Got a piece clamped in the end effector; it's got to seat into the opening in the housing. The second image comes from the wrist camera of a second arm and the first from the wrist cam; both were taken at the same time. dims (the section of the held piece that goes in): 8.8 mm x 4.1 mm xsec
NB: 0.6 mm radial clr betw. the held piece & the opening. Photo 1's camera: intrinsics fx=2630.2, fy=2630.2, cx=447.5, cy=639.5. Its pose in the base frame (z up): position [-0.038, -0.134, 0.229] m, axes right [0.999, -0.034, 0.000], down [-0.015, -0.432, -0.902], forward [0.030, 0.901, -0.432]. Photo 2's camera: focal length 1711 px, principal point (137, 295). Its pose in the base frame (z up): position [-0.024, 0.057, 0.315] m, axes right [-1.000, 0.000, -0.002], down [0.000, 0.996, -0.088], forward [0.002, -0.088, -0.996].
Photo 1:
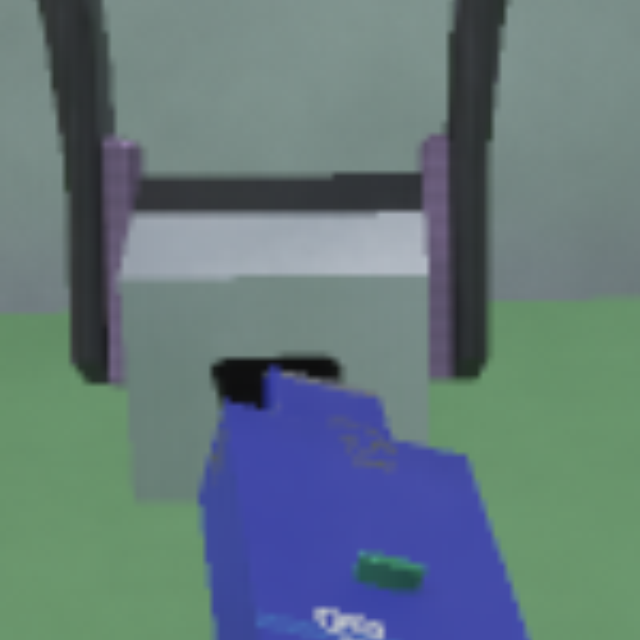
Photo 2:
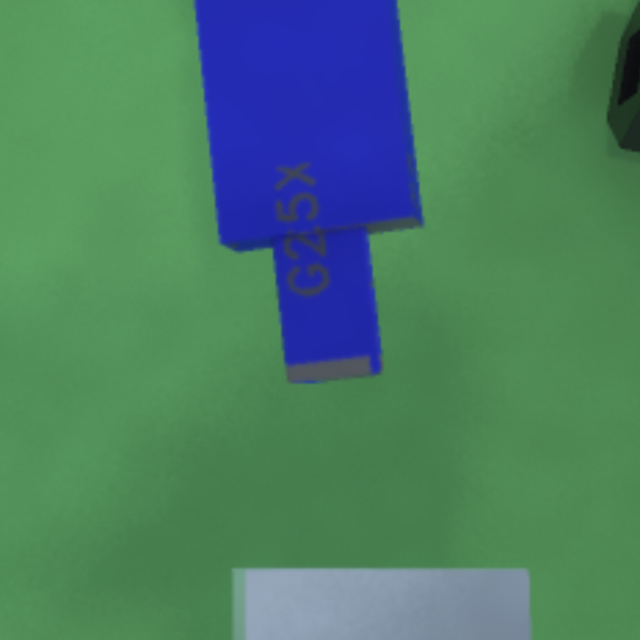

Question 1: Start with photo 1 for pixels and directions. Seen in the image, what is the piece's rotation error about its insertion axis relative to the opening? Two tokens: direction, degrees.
clockwise 17

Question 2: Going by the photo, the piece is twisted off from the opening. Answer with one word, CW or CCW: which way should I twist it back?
CCW

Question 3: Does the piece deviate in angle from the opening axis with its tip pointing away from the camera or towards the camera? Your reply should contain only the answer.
Away

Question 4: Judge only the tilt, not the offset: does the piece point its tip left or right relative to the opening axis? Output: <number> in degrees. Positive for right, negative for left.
-5

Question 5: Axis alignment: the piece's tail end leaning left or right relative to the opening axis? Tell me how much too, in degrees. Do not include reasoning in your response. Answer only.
5 deg right

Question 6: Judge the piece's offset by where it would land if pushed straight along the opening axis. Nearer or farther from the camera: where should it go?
farther

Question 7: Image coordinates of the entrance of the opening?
(277, 390)

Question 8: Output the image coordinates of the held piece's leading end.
(316, 403)

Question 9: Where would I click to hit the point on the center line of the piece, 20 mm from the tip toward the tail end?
(342, 514)

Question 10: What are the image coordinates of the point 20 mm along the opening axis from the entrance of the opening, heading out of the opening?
(271, 499)

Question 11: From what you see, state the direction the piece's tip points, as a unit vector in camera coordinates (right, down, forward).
[-0.13, -0.46, 0.88]

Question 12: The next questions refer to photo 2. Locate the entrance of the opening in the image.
(371, 568)

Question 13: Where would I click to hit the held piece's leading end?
(338, 378)

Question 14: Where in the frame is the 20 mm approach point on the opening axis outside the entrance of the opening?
(366, 354)

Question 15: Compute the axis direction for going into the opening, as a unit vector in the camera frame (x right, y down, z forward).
[0.00, 0.99, -0.15]

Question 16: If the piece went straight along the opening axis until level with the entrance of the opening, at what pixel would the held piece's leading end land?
(341, 568)

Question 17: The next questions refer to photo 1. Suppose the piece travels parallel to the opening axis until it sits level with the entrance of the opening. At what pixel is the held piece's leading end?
(318, 316)
